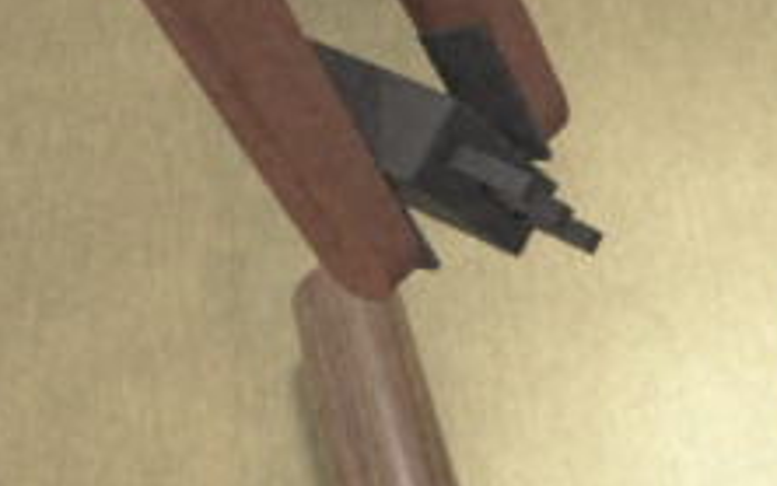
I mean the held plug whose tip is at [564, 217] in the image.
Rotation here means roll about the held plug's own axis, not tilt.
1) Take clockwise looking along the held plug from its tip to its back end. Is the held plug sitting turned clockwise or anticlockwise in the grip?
Anticlockwise
